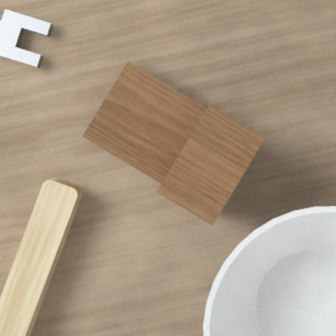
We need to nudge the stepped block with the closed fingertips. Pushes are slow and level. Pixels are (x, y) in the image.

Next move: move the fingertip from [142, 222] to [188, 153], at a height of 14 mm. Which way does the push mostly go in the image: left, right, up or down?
up

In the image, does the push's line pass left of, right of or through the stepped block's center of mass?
Through it

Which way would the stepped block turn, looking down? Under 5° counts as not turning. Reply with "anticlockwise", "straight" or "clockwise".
straight
